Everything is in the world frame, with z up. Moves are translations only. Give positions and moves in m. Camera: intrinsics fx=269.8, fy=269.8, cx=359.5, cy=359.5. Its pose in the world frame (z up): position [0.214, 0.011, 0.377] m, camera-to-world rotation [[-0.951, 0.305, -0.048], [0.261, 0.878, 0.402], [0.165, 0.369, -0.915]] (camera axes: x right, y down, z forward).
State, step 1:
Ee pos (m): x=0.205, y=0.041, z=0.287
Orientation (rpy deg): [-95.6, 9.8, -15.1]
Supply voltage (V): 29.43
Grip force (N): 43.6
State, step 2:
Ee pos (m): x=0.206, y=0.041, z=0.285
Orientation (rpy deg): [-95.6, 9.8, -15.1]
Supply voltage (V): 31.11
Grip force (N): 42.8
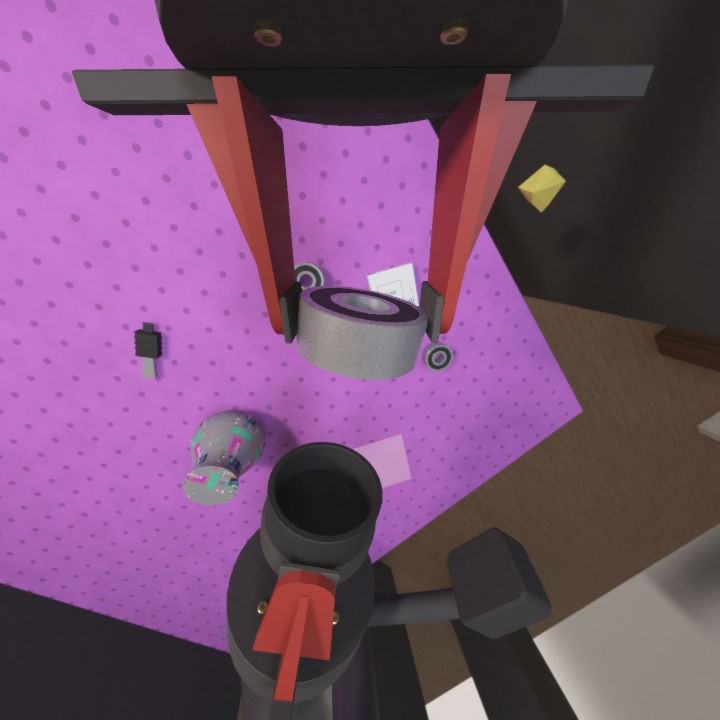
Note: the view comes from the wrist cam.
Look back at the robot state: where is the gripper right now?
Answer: x=0.206, y=0.041, z=0.285
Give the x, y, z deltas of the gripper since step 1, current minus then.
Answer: x=0.001, y=0.000, z=-0.002
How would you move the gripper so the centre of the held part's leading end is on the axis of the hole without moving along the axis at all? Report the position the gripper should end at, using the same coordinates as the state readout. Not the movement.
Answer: x=0.207, y=0.041, z=0.292
